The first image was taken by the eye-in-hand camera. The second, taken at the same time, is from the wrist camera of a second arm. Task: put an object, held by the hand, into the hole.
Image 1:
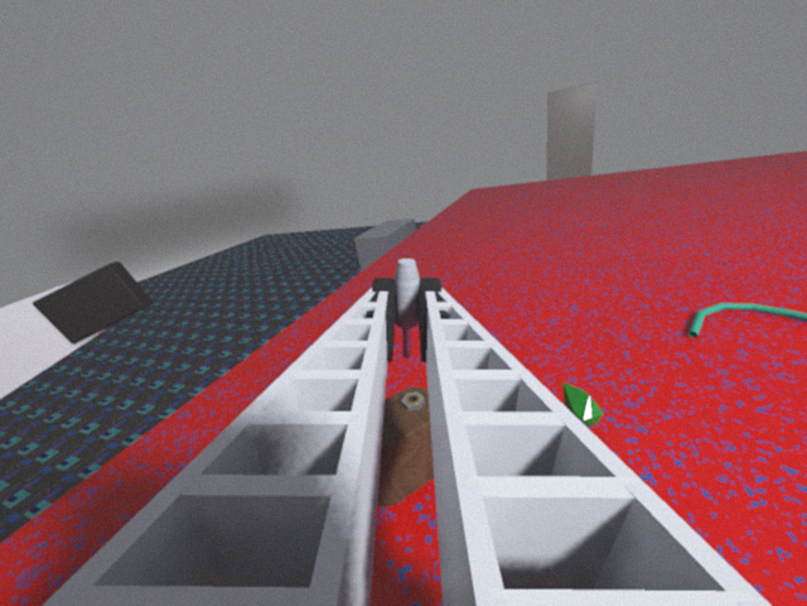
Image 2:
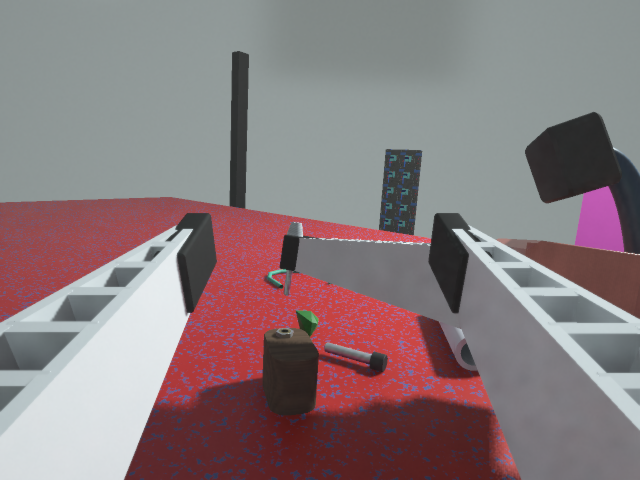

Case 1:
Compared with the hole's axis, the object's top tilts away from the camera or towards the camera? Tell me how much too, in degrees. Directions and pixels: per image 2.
7 deg away

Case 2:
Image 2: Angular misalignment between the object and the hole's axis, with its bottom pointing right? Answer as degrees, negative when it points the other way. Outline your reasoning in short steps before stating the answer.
Bottom at [286, 295]
30 mm back along its center line: [293, 248]
If it were straight, that would be at [288, 248]
The difference has a component of 4.7 px right
At about 1.6 px/mm, that's 4.7 / 1.6 = 2.9 mm
Its top leans asin(2.9 / 30) = 6° that way, so its bottom points left
Final answer: -6
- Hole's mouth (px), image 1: [412, 398]
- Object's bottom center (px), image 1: [406, 356]
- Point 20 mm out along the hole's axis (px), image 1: [406, 364]
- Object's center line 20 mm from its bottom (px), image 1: [406, 318]
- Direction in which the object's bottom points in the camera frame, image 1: [0.00, 0.90, 0.44]
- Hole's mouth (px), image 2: [284, 331]
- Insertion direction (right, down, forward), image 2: [-0.06, 0.98, 0.19]
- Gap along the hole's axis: 24.0 mm
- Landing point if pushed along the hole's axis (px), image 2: [284, 330]
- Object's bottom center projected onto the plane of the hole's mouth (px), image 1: [414, 398]
